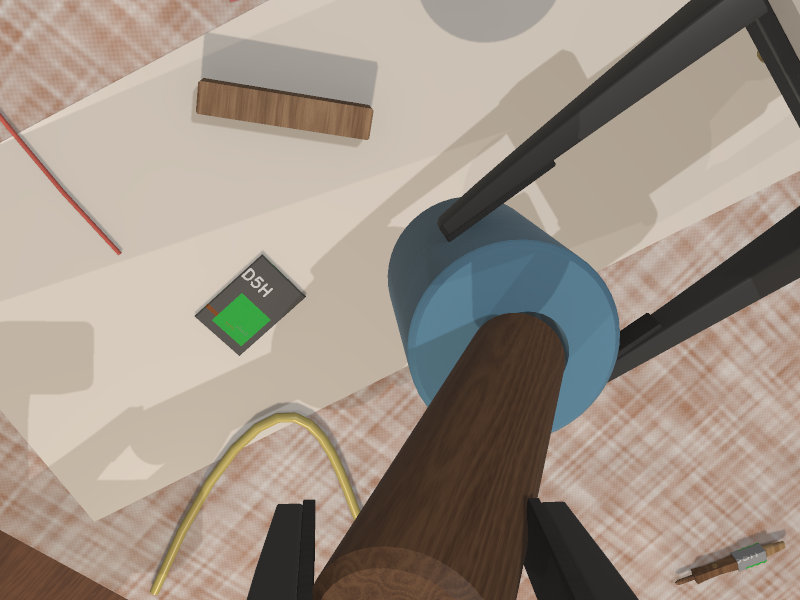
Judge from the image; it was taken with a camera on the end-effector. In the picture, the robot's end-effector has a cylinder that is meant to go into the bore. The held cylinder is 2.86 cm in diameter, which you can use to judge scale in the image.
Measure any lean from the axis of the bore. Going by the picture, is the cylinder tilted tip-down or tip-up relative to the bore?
tip-down
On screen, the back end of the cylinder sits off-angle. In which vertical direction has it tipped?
Up
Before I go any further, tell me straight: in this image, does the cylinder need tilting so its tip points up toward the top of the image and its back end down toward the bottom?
Yes
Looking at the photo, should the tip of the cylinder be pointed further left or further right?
It should be pointed further left.
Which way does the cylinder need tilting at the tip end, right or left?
Left
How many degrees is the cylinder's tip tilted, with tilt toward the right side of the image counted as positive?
21°
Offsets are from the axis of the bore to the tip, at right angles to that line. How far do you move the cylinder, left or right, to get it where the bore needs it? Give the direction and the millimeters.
5 mm right
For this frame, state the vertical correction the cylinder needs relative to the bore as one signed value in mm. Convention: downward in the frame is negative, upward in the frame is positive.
-3 mm
